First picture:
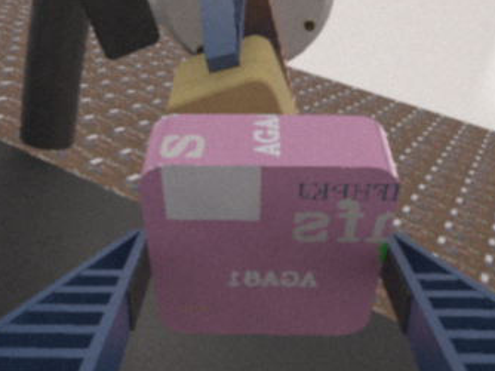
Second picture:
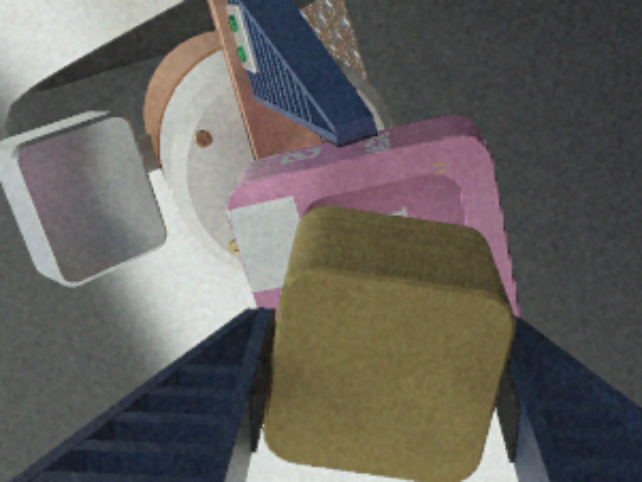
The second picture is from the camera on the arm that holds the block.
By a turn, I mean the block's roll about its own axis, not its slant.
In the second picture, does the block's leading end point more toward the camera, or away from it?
away
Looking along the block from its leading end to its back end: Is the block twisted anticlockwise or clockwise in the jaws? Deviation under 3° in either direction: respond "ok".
anticlockwise
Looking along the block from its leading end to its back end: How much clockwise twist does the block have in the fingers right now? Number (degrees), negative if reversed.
-7
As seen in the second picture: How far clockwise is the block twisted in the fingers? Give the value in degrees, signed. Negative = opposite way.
+7
